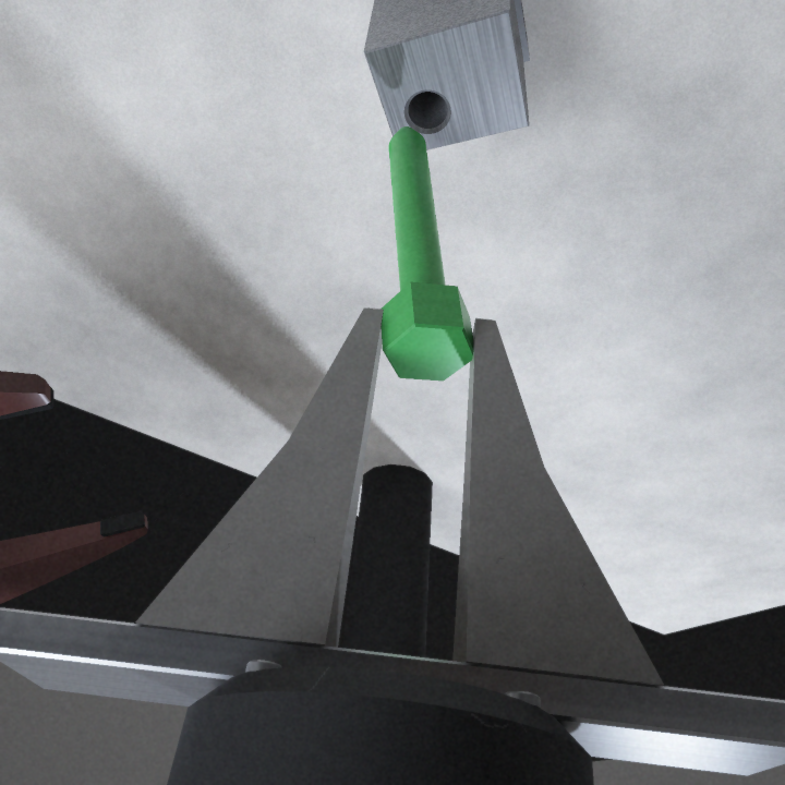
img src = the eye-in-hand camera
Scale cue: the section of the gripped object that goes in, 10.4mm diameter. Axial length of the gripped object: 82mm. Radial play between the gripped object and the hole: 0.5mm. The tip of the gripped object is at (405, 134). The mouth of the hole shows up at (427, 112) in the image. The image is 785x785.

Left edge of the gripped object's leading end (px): (397, 134)
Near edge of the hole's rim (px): (429, 93)
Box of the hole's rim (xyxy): [408, 93, 447, 130]
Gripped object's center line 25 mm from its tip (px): (411, 188)
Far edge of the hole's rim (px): (425, 130)
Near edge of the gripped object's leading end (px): (406, 126)
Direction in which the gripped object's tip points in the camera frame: [-0.05, -0.80, 0.60]
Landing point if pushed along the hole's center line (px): (407, 117)
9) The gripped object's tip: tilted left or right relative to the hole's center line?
Left
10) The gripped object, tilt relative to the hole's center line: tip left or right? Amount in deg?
7.1 degrees left
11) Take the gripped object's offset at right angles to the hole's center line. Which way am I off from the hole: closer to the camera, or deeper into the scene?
Deeper into the scene.
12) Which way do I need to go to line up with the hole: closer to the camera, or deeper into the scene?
Closer to the camera.
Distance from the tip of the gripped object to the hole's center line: 6 mm
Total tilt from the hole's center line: 7.1 degrees
